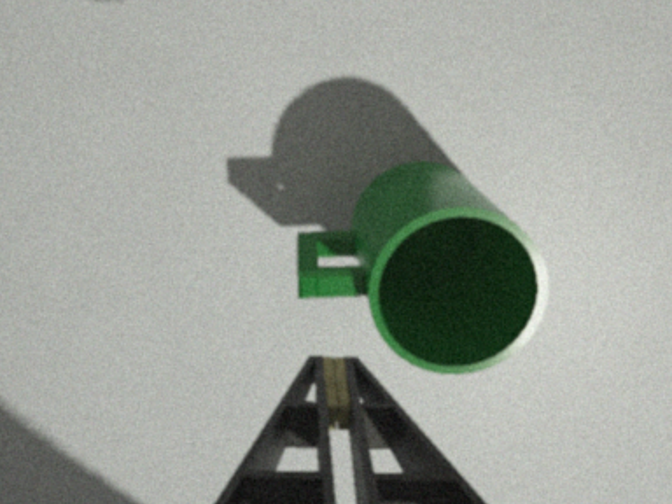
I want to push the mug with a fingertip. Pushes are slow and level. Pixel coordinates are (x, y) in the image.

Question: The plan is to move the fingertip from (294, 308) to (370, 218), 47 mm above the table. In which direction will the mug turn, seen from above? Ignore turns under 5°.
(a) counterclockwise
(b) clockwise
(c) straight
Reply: b
